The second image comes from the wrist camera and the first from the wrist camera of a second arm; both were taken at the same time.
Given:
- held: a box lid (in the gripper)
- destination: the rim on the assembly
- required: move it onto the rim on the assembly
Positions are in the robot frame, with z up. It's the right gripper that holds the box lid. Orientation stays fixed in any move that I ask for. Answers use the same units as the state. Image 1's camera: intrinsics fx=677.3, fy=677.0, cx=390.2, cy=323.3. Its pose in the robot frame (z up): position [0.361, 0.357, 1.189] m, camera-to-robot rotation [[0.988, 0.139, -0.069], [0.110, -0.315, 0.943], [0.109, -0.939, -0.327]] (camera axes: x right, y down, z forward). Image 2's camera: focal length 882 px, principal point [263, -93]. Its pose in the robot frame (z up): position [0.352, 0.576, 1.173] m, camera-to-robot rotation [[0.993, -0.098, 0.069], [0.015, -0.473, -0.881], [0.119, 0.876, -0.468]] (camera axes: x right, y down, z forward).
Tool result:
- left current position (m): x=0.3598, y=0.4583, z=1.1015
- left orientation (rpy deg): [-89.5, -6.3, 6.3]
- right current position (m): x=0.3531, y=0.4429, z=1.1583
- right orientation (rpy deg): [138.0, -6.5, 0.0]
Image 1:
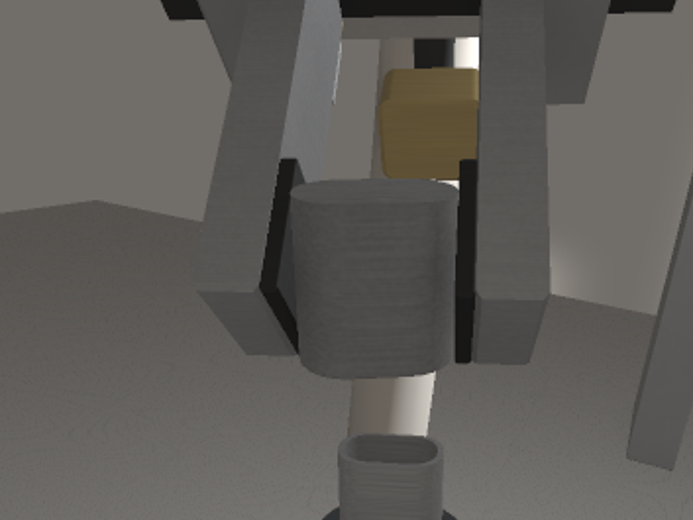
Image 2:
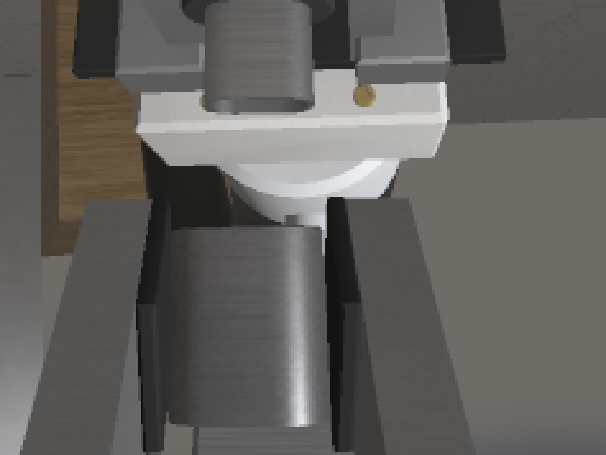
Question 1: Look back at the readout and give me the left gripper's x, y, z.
x=0.3598, y=0.4583, z=1.1015
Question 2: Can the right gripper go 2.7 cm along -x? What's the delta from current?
x=-0.0270, y=0.0000, z=0.0000
